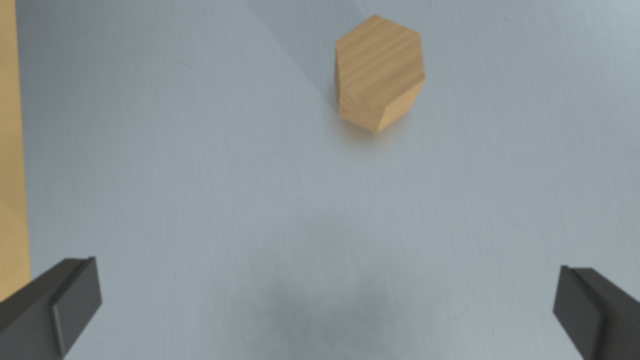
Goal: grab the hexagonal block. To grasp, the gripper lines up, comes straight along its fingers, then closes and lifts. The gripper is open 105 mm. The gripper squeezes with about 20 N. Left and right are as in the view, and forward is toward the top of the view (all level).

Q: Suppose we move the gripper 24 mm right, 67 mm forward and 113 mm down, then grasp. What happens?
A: A finger catches its edge, and pushes it aside.
